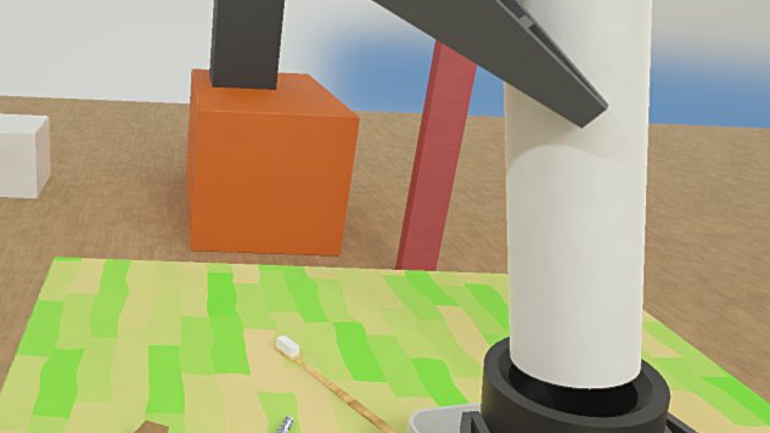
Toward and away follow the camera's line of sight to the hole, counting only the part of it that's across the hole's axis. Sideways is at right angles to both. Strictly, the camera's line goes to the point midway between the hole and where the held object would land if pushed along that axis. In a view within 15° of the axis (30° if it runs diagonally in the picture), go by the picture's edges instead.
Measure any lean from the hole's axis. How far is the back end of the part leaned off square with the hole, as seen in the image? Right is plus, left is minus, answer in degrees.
-5°
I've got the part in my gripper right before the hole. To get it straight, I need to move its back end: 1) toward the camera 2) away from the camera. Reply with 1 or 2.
1
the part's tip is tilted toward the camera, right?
yes
